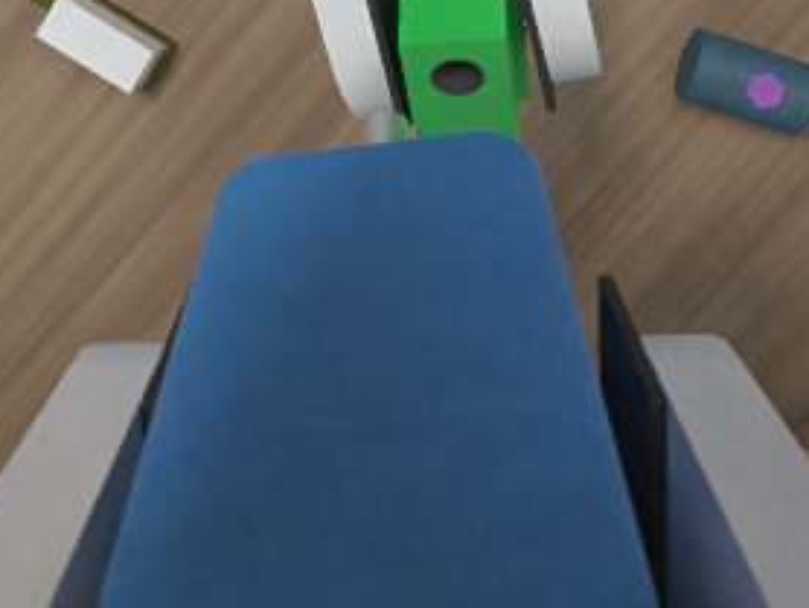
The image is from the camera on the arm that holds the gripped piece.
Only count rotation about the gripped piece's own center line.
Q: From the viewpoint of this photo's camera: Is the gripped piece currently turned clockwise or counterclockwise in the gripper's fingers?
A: counterclockwise

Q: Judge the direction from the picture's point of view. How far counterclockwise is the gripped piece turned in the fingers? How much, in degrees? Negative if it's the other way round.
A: 7

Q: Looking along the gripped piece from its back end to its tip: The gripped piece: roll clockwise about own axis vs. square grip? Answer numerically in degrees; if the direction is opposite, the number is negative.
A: -7

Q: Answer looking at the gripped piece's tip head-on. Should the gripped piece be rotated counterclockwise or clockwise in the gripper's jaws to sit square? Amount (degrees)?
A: 7 deg counterclockwise
